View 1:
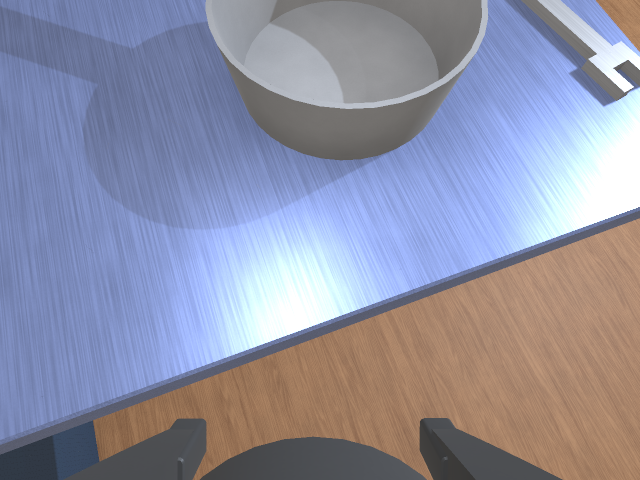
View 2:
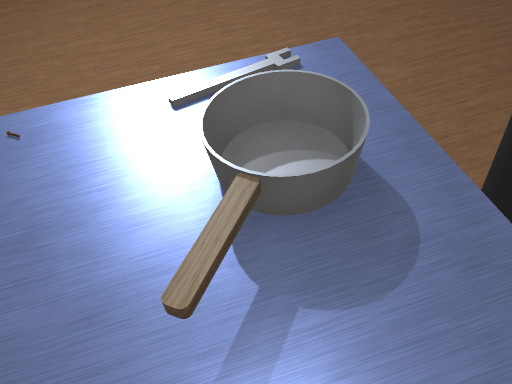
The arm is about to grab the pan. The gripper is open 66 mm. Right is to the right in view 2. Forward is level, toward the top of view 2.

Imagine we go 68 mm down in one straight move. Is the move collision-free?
Yes.
